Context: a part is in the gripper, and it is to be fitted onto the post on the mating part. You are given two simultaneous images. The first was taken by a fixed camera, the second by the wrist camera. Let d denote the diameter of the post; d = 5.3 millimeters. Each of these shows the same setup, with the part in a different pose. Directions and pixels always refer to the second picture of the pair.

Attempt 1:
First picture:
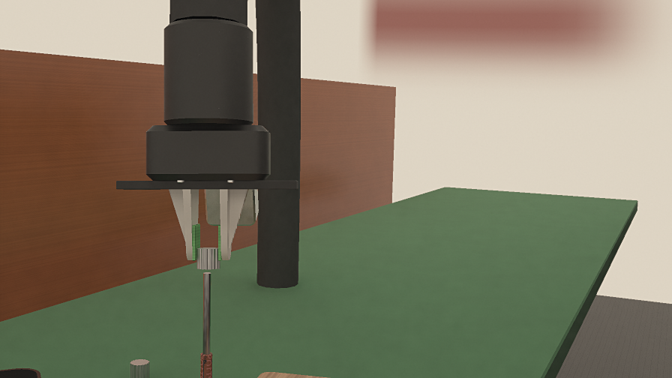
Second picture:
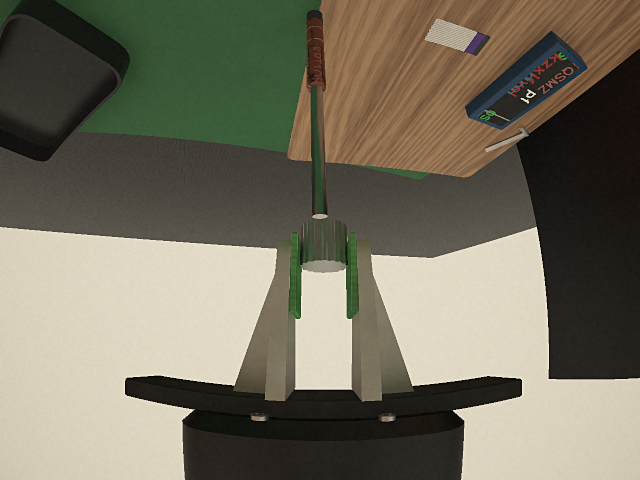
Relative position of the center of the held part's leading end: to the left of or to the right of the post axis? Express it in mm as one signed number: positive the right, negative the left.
1.2
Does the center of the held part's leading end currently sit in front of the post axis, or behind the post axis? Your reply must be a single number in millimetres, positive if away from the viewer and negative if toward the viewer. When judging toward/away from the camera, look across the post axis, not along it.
1.5
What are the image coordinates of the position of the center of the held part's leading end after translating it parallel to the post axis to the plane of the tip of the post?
(323, 217)

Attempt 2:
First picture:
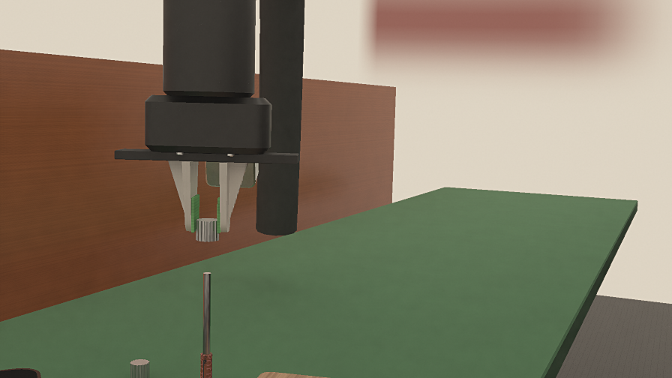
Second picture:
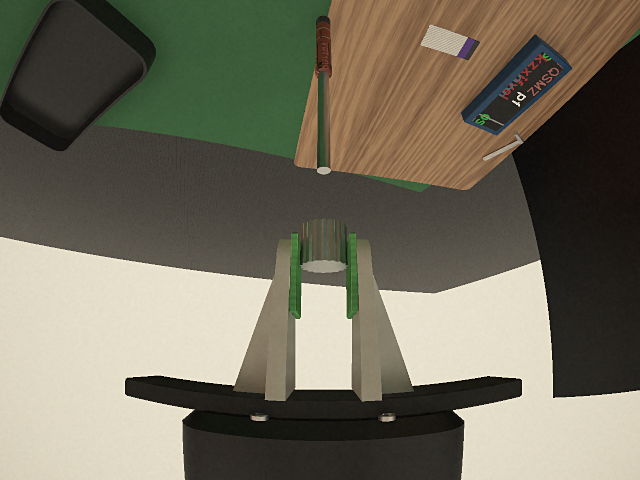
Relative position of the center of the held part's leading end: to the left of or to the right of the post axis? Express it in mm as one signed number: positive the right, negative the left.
0.0
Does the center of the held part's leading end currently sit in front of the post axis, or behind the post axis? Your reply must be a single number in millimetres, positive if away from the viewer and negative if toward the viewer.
0.0
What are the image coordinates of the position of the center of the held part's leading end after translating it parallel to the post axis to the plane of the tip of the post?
(323, 170)
